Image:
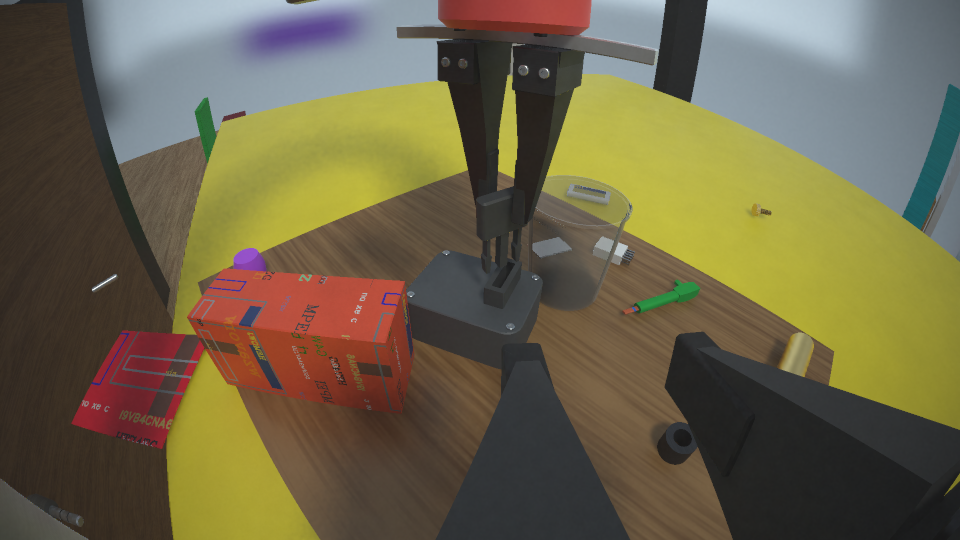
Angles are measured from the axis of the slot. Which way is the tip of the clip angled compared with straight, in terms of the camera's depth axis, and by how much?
Away from the camera, 6°
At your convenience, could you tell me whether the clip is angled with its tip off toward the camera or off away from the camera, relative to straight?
Away
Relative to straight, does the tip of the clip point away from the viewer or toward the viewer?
away
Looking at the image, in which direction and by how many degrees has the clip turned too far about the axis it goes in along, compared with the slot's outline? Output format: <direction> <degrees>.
clockwise 37
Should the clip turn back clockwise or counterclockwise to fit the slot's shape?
counterclockwise
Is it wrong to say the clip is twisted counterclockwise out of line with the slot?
Yes
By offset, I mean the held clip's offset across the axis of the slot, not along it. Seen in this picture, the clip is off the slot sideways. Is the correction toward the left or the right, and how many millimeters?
Toward the right, 2.0 mm
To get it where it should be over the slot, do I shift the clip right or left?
right
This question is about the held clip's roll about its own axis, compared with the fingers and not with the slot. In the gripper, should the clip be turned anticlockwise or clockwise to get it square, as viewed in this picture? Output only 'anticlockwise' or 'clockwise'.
anticlockwise
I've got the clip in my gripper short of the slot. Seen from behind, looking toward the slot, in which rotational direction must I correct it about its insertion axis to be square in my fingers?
Counter-clockwise
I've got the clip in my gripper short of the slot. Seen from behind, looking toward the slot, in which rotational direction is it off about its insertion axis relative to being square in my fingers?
Clockwise
